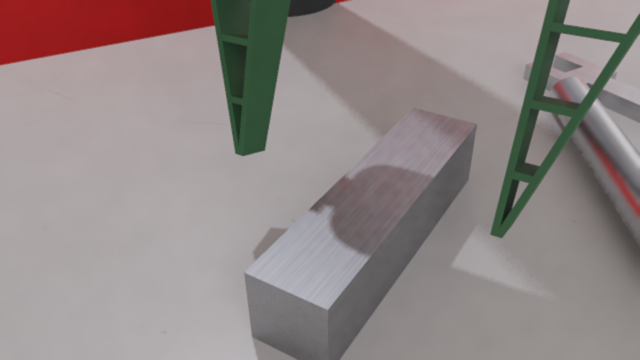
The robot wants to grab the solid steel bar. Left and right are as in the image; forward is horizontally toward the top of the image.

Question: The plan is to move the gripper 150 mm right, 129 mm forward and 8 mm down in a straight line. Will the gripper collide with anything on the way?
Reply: No.
